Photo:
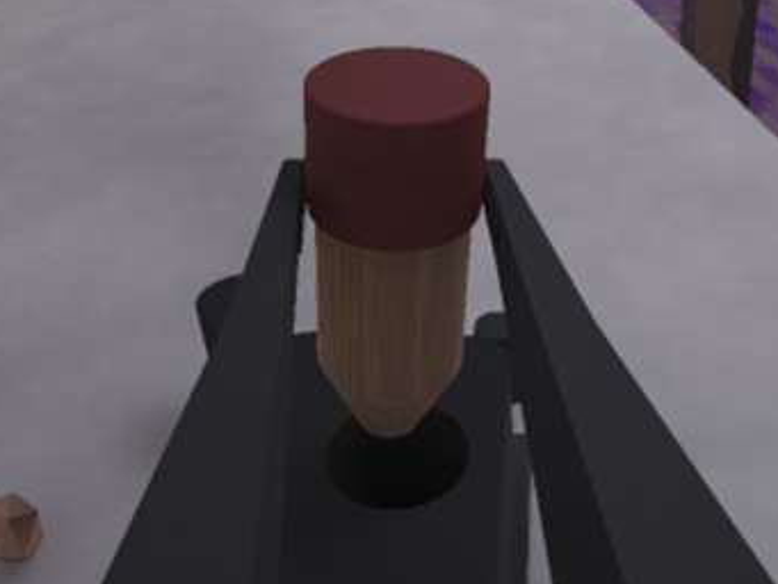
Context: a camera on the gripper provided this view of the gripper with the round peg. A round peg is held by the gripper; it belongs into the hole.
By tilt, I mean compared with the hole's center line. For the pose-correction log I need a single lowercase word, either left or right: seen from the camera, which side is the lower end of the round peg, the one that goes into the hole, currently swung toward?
left
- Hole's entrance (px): (396, 452)
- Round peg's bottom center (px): (388, 416)
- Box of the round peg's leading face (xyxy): [359, 395, 417, 437]
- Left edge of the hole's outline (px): (325, 461)
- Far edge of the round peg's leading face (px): (385, 395)
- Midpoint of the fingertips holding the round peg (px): (392, 167)
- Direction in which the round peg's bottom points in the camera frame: [0.00, 0.87, 0.50]
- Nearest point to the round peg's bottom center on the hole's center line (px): (391, 410)
